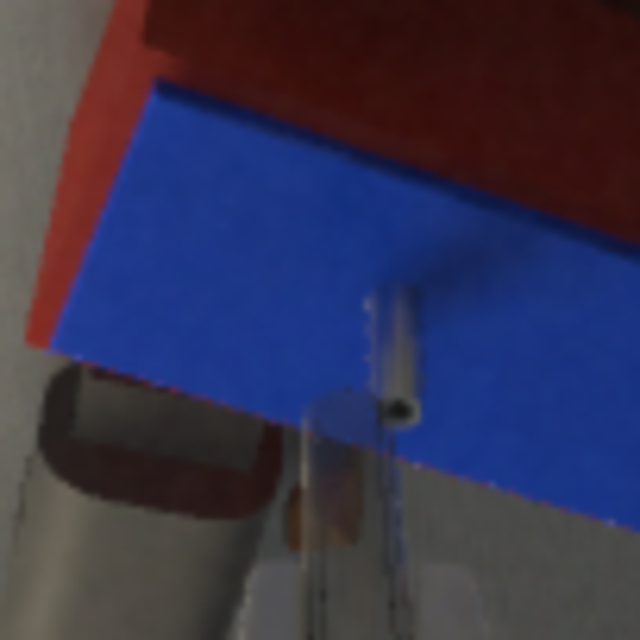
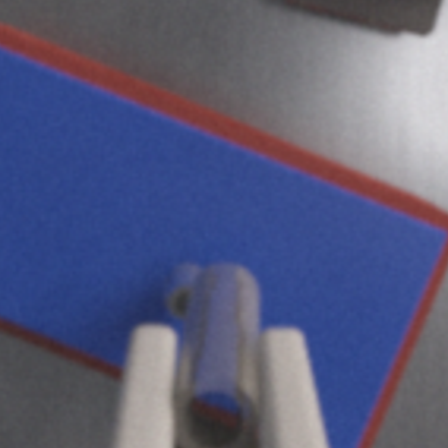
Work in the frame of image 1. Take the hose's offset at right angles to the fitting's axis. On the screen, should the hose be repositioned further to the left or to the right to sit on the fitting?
It should be repositioned further to the right.

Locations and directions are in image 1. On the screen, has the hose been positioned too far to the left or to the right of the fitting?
It has been positioned too far to the left.

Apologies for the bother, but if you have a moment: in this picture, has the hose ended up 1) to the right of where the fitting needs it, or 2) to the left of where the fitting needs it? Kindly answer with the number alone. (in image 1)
2

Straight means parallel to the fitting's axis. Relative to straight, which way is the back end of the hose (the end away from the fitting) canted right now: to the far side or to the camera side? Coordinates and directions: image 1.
Camera side

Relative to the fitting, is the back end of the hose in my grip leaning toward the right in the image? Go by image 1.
Yes

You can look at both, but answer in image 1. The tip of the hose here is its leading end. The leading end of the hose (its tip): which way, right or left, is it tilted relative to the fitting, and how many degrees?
Left, 3°

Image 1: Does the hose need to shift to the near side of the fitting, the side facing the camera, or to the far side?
near
